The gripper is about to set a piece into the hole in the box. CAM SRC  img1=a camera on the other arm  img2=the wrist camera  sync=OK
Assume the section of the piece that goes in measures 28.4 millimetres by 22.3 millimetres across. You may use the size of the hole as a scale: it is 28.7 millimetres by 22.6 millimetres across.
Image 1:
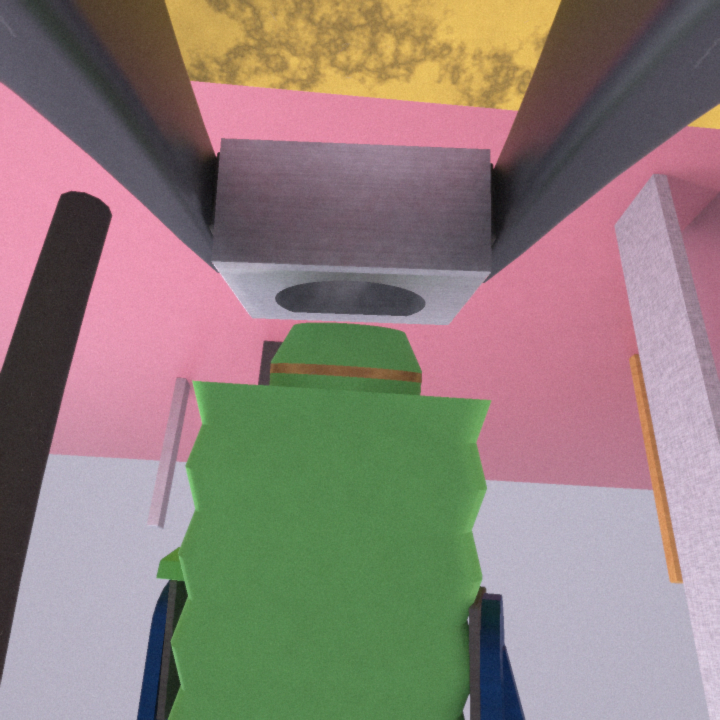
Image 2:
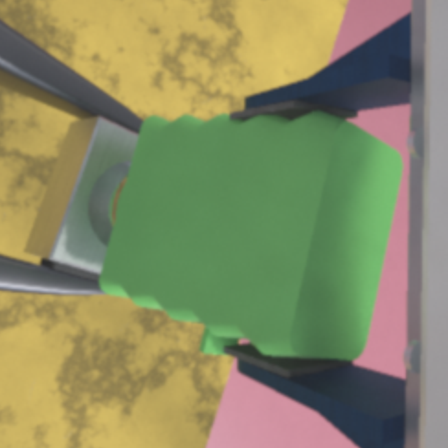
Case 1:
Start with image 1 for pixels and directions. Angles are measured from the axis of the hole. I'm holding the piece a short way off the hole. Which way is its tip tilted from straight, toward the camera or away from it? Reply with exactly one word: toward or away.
toward
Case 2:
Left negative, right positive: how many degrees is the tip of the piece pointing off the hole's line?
1.8°
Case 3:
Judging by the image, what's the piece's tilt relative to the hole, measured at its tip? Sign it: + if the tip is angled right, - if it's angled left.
1.8°
